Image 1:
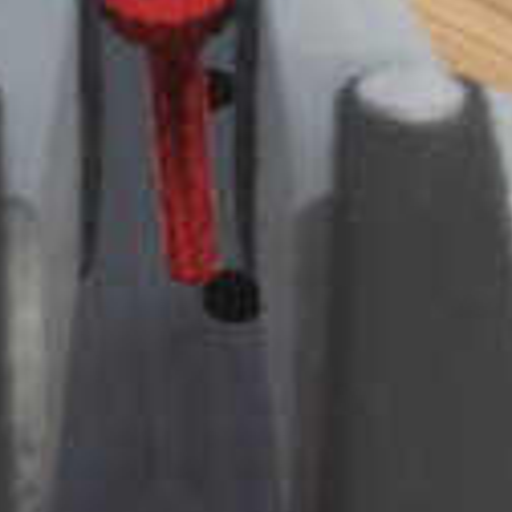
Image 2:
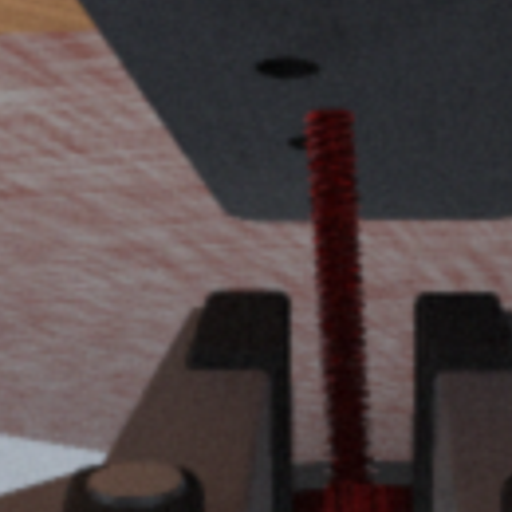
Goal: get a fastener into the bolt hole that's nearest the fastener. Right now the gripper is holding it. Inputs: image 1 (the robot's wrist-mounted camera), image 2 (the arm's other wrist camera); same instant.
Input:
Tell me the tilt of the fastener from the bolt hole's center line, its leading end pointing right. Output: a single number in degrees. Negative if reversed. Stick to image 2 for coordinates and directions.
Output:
-4
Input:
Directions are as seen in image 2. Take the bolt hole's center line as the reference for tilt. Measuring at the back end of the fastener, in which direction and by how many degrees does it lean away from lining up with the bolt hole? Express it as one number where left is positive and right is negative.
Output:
-4°
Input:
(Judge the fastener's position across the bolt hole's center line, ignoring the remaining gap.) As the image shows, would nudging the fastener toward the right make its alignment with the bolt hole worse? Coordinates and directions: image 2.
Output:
Yes
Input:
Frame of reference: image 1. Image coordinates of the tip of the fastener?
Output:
(191, 266)
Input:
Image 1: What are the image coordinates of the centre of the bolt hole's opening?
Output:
(234, 296)
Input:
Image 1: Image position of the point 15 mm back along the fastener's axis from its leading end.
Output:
(181, 138)
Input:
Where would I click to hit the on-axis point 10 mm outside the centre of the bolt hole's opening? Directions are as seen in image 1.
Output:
(237, 216)
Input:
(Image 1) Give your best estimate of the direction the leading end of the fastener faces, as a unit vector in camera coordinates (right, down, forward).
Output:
[0.06, 0.75, 0.65]
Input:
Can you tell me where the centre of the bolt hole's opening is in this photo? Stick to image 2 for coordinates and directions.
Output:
(287, 68)
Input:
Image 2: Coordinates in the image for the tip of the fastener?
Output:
(329, 114)
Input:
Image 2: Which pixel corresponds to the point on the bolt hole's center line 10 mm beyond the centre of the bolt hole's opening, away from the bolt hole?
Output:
(285, 191)
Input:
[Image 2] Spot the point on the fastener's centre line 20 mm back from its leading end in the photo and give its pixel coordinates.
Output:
(344, 369)
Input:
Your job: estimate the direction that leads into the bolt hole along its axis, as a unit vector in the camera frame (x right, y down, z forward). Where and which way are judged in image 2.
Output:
[0.00, -0.99, 0.16]
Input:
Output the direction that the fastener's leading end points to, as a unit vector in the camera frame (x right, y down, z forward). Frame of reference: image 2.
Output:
[-0.06, -0.99, 0.16]
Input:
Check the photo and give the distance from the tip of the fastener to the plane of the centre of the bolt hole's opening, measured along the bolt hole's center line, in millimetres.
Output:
4
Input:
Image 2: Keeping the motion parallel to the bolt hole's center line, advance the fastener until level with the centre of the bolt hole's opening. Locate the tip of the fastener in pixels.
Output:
(329, 68)
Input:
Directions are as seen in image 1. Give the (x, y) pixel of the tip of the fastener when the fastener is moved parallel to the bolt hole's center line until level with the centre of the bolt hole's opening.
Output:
(191, 295)
